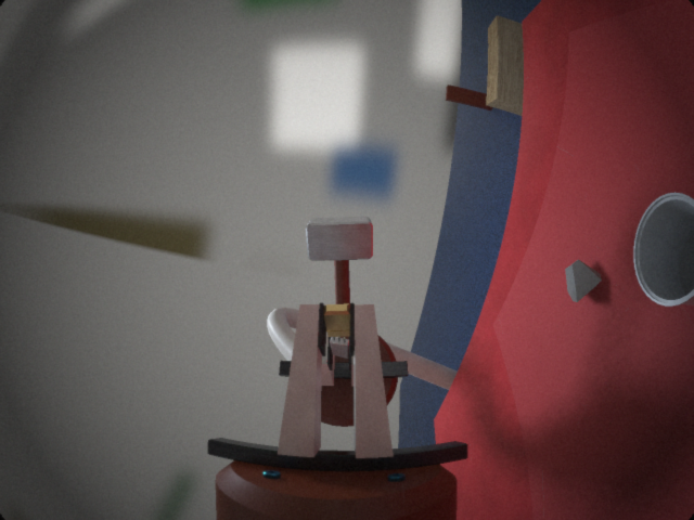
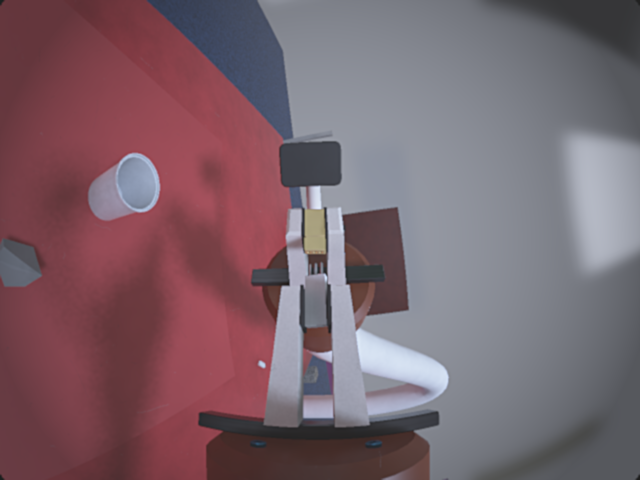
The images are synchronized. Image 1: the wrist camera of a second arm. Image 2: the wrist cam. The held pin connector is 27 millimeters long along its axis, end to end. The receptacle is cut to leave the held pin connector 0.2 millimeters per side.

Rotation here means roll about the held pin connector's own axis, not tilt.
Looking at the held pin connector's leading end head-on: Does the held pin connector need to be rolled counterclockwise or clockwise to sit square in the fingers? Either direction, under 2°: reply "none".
Counterclockwise

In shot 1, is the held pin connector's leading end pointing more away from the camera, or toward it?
Toward

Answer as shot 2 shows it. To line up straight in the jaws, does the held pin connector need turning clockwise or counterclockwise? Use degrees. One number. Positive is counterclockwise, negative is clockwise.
-14.2
